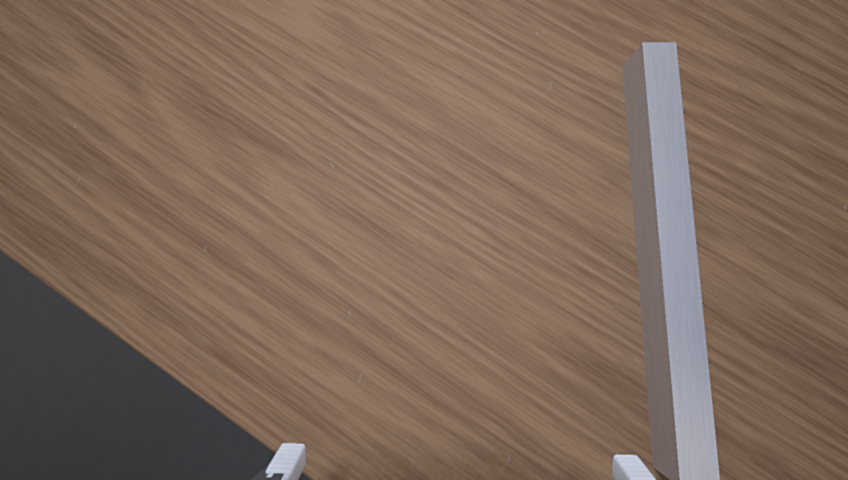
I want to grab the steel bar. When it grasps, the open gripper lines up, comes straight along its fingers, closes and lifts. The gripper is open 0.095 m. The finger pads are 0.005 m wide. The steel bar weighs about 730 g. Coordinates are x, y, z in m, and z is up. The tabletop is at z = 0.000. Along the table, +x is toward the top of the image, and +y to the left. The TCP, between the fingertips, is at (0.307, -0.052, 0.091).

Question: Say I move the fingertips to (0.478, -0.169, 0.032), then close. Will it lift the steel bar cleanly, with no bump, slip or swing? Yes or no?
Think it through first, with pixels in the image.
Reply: Open fingertips: (578, 61) and (763, 64)
Their height above the table: 0.032 m
Way in: clear.
Between the pads: nothing. They close 0.009 m short of it.
Answer: No
